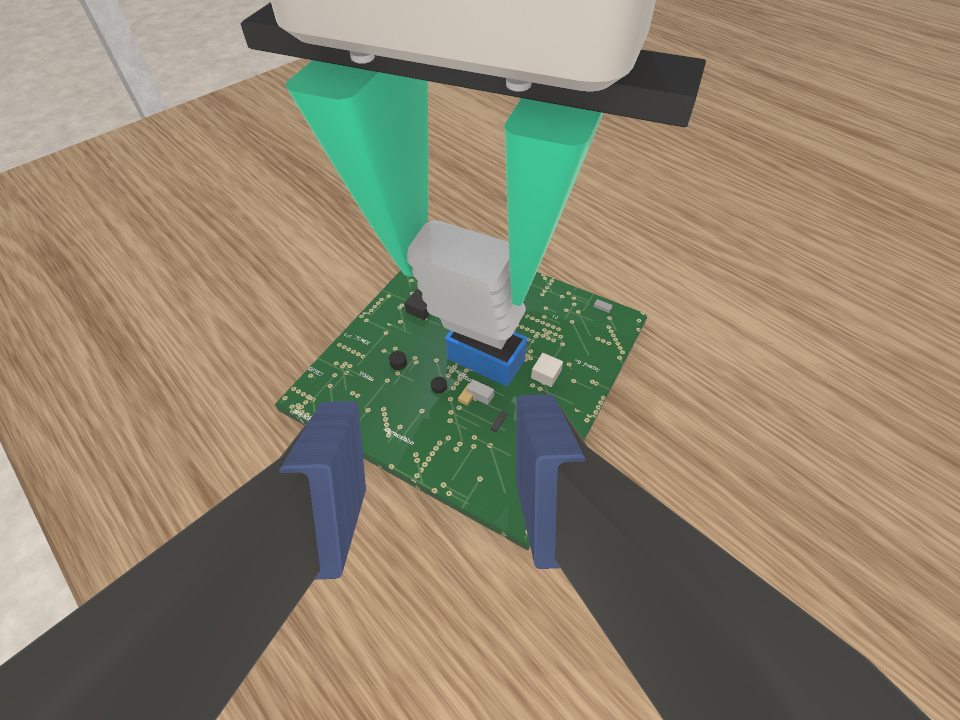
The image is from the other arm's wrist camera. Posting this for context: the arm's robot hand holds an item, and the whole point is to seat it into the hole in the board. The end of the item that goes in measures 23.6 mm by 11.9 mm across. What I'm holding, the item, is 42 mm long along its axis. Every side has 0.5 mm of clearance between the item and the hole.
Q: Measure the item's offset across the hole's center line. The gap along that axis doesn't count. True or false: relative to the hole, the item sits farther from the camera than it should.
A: False
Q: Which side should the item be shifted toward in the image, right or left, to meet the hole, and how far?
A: Right, 2.3 mm
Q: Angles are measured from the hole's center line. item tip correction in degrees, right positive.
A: -8
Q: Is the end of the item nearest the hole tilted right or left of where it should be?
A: right
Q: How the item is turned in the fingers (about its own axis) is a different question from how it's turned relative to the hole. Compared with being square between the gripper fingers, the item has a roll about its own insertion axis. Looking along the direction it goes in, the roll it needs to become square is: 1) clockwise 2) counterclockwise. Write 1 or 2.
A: 2
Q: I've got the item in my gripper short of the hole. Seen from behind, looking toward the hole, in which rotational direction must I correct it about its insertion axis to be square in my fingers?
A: Counter-clockwise
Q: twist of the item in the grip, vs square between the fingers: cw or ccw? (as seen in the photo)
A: cw
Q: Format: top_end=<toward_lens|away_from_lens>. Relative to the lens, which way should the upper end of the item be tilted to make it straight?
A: top_end=away_from_lens
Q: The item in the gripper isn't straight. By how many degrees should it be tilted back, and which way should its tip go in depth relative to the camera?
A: 8°, tip toward the camera
